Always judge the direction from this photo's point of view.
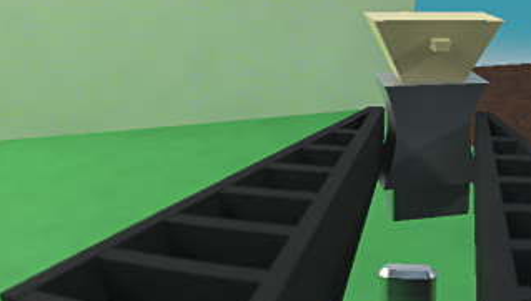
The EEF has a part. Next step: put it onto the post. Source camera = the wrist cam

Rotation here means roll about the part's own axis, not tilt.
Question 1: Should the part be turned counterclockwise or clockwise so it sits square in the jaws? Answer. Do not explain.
Clockwise
